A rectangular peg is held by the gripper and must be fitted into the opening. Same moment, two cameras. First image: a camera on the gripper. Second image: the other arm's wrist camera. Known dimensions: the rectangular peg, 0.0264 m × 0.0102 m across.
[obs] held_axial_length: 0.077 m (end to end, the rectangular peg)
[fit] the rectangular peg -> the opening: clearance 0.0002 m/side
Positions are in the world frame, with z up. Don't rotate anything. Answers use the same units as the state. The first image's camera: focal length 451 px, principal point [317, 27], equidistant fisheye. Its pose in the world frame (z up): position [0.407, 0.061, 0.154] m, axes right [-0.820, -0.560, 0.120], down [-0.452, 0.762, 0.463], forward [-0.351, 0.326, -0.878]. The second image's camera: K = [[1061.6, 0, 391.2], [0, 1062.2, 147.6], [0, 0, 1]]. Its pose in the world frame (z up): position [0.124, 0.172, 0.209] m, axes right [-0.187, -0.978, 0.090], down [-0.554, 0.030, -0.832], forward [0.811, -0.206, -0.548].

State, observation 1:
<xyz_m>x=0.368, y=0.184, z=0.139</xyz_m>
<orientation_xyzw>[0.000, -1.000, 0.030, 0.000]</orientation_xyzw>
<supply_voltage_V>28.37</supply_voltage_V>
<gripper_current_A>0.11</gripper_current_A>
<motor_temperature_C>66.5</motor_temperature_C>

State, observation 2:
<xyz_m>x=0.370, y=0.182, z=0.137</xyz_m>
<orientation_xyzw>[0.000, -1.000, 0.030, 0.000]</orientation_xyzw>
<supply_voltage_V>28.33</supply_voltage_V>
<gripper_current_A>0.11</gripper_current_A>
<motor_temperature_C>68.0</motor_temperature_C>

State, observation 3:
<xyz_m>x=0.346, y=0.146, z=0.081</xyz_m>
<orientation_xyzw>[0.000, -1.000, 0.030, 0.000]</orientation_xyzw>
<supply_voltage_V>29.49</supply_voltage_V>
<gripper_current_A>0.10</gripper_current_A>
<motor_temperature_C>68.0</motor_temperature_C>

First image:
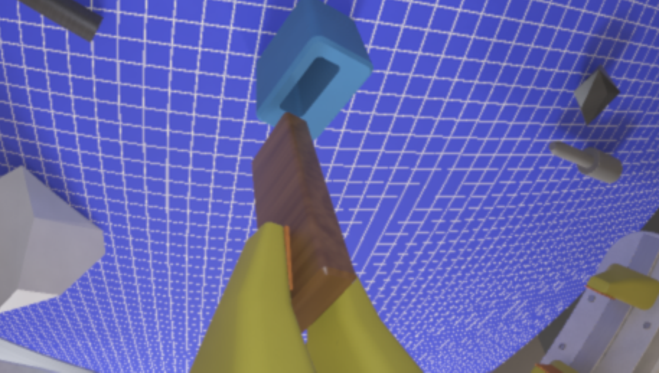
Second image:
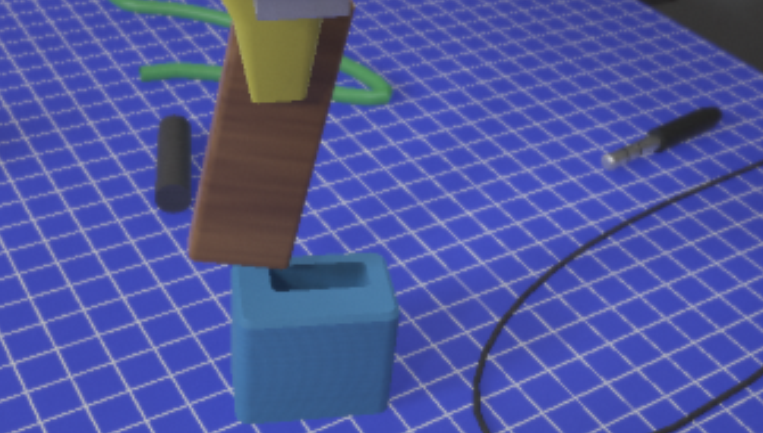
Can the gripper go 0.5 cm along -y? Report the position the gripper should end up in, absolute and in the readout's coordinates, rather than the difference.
x=0.346, y=0.141, z=0.081

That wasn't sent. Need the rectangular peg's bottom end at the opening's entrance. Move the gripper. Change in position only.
x=0.000, y=-0.022, z=-0.008
